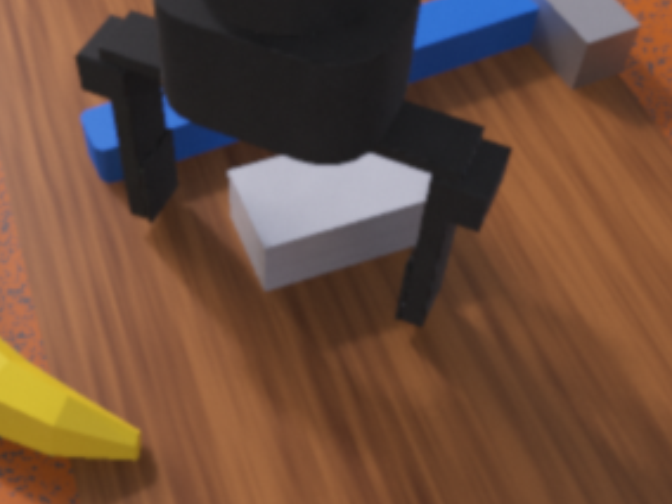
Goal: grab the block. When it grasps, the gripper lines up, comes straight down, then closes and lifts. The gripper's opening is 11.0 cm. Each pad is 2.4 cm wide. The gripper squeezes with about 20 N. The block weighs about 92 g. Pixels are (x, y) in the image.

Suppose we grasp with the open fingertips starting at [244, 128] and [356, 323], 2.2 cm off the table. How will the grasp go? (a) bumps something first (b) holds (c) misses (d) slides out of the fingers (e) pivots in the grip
b
